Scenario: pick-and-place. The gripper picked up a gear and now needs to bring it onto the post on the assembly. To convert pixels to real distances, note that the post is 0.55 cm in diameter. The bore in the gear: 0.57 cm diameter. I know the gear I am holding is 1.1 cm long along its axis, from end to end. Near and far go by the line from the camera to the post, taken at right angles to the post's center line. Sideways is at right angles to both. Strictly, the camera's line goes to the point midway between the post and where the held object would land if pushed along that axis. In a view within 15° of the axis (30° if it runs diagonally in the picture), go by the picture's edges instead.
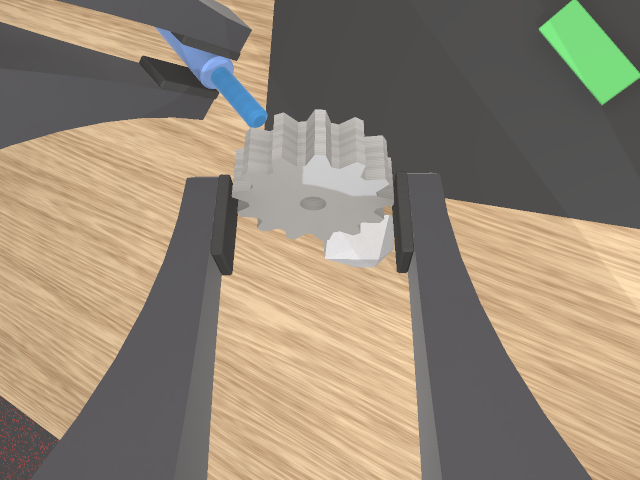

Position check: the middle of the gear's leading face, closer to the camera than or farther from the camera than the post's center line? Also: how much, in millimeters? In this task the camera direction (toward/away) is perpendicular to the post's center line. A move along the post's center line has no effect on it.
2.0 mm farther
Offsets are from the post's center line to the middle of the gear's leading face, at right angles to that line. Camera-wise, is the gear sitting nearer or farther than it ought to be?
farther
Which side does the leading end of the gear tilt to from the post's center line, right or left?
right
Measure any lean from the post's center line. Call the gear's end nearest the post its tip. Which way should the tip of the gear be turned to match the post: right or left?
Left
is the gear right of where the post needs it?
yes
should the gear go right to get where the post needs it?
no
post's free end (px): (259, 121)
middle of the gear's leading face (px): (313, 161)
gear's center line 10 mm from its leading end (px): (313, 199)
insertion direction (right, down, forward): [-0.57, -0.68, 0.45]
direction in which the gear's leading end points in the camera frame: [0.00, -0.88, 0.48]
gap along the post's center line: 17.4 mm
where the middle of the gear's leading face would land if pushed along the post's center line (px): (272, 116)
